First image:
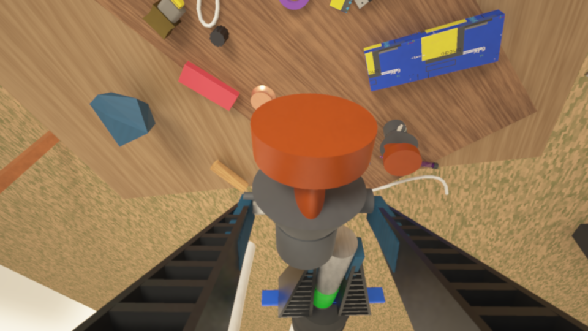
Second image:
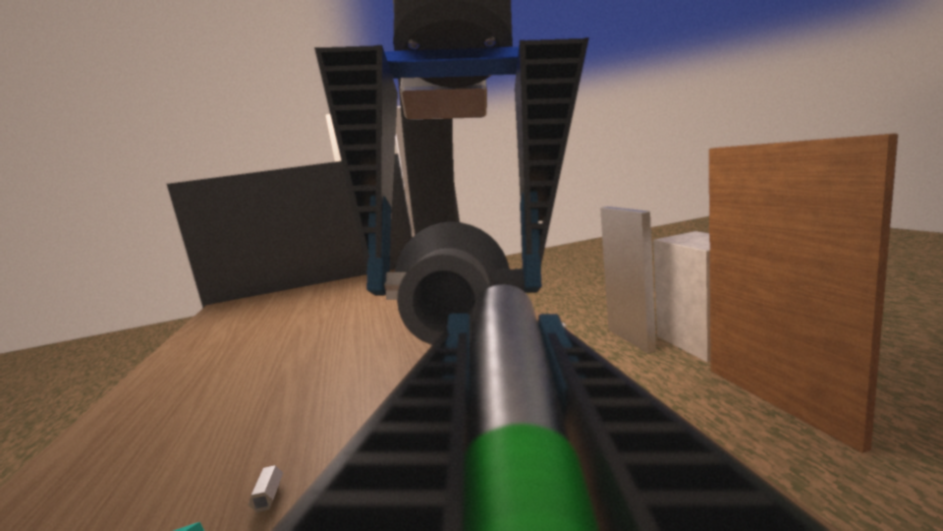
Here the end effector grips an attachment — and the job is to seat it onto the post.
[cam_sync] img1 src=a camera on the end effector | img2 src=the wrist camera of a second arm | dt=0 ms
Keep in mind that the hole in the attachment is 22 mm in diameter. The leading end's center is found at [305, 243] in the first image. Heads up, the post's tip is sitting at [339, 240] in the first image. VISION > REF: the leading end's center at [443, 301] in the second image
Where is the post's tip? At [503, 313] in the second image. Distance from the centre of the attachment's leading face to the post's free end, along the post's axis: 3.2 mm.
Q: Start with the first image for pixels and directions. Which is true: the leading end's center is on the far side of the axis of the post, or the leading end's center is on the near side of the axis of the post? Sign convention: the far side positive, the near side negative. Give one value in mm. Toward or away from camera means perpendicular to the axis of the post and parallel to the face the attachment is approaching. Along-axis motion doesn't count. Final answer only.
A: -9
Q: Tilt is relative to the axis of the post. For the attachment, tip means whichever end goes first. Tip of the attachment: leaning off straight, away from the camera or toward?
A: Toward
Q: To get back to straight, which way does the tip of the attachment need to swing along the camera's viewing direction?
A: Away from the camera
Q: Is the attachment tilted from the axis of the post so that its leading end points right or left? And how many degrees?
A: 3° right
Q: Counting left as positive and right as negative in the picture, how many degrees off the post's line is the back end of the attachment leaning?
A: 3°
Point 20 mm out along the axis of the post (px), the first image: [345, 224]
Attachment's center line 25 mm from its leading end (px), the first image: [307, 214]
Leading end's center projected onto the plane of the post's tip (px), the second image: [442, 305]
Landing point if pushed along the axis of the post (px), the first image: [304, 245]
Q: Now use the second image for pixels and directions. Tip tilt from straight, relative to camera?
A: 11° toward the camera.
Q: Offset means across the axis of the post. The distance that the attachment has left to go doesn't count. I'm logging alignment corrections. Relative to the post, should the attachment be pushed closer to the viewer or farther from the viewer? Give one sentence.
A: It should be pushed farther from the viewer.
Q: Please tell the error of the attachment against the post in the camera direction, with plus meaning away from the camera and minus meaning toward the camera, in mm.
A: -2 mm
